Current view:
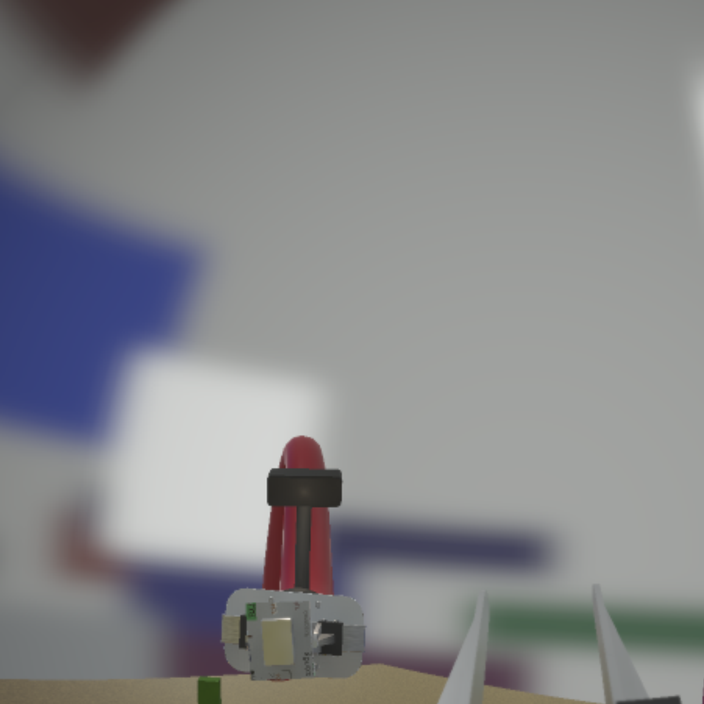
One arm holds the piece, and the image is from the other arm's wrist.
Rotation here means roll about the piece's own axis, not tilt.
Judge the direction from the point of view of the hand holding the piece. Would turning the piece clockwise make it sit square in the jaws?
no

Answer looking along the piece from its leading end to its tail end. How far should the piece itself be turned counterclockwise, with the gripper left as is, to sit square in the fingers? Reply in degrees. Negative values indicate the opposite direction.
-6

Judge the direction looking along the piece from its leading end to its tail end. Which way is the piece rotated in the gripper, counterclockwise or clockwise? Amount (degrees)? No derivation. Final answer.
6° counterclockwise

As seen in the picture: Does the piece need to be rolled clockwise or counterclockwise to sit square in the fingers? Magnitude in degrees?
6° clockwise
